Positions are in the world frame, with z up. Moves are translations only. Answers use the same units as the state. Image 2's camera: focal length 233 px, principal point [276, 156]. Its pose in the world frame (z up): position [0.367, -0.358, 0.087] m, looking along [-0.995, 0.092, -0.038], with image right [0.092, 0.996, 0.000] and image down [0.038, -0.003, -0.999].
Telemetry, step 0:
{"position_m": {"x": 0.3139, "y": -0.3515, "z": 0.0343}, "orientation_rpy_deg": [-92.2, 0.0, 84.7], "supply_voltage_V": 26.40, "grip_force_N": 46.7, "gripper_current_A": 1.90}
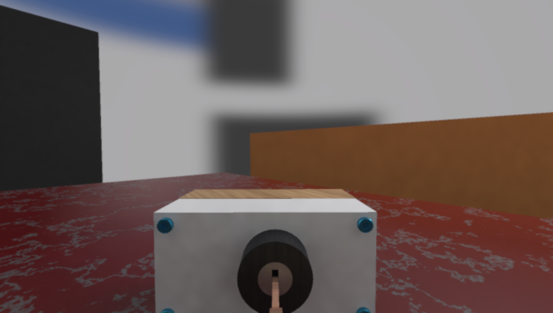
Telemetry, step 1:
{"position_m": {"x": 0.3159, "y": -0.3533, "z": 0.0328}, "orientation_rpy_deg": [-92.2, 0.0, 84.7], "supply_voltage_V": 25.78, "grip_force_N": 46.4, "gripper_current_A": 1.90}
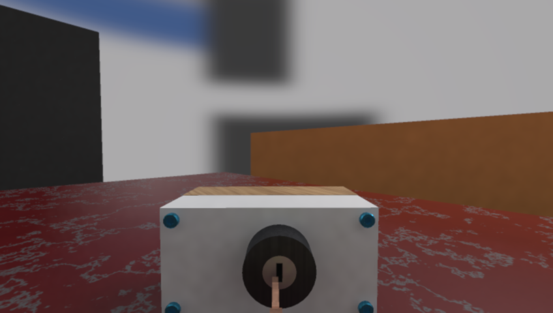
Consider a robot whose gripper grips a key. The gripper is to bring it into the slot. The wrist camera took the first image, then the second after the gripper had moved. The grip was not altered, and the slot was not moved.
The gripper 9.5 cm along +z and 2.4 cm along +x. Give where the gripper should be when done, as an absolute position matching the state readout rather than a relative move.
{"x": 0.3399, "y": -0.3533, "z": 0.1278}

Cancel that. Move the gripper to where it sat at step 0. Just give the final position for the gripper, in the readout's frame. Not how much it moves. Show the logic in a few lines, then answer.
Now at {"x": 0.3159, "y": -0.3533, "z": 0.0328}
Move by {"x": -0.0020, "y": 0.0018, "z": 0.0015}
x: 0.3159 - 0.0020 = 0.3139
y: -0.3533 + 0.0018 = -0.3515
z: 0.0328 + 0.0015 = 0.0343
So: {"x": 0.3139, "y": -0.3515, "z": 0.0343}
